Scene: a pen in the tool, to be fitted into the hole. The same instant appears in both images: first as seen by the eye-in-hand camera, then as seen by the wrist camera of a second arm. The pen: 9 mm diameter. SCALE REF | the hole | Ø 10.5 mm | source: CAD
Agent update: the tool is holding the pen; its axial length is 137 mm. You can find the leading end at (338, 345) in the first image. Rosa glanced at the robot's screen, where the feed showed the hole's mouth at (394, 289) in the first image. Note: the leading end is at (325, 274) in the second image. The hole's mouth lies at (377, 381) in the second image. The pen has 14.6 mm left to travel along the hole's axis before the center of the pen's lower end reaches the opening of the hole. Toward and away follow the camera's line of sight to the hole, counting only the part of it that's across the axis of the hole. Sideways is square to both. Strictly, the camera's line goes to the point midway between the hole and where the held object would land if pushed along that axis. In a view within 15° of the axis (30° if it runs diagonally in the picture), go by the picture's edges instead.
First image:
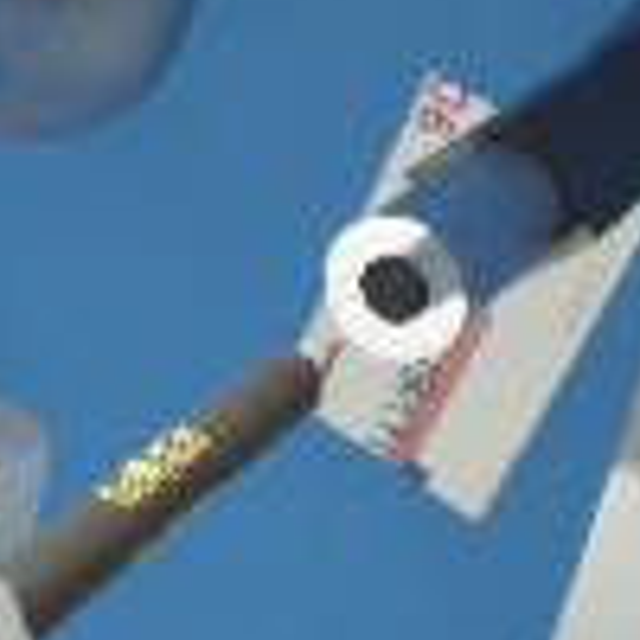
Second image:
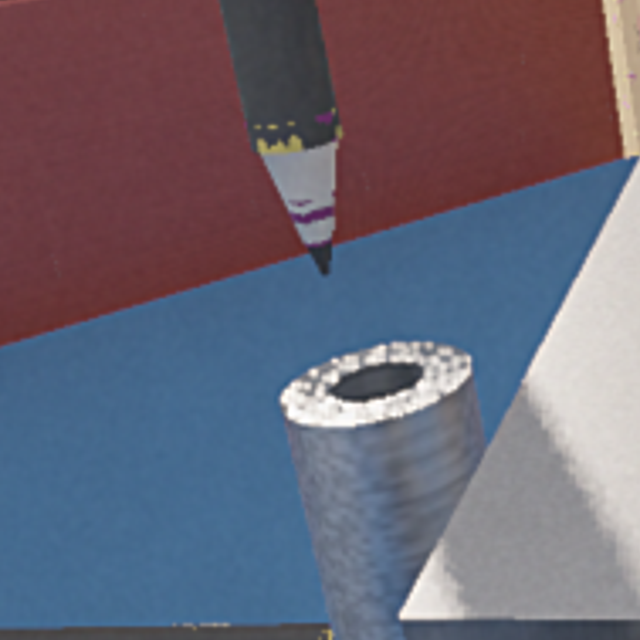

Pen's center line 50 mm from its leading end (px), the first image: (162, 486)
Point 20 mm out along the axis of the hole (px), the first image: (336, 334)
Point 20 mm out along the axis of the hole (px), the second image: (343, 213)
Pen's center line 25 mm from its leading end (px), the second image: (277, 45)
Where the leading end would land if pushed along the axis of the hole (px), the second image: (351, 398)
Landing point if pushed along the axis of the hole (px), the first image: (379, 312)

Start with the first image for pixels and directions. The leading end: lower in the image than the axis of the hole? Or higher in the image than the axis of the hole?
Lower
